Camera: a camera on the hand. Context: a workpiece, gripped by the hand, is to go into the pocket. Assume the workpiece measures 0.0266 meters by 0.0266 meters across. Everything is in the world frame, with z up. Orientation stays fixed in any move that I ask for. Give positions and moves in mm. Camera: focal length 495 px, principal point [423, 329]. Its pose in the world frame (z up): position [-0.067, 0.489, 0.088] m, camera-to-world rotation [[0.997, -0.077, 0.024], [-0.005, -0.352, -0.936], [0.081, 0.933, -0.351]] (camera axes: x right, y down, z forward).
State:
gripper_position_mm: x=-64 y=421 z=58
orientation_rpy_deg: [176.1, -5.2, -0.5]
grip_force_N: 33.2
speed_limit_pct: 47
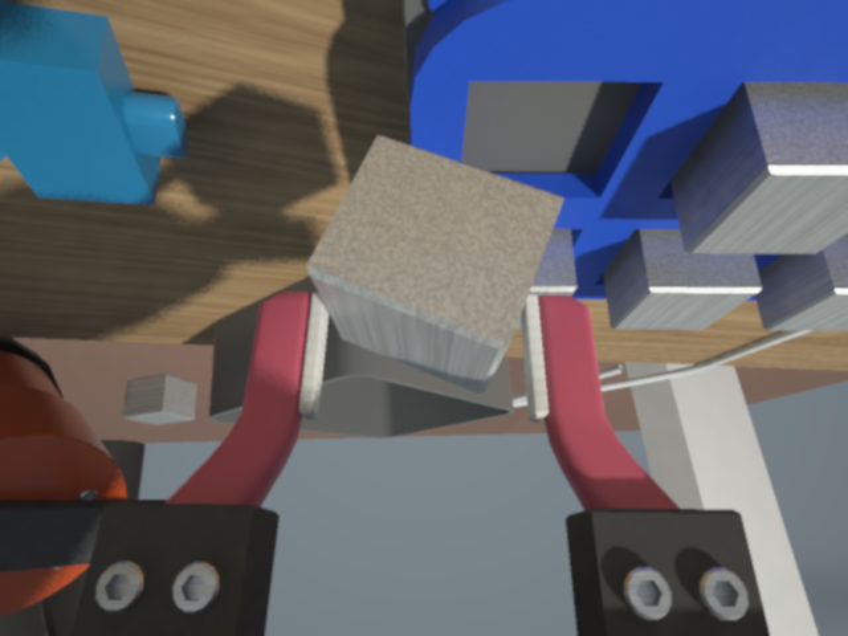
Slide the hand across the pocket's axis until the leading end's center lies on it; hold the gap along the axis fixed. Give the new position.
x=-48 y=412 z=59

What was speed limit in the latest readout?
47%

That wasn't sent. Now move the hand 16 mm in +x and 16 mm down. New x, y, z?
x=-48 y=421 z=42
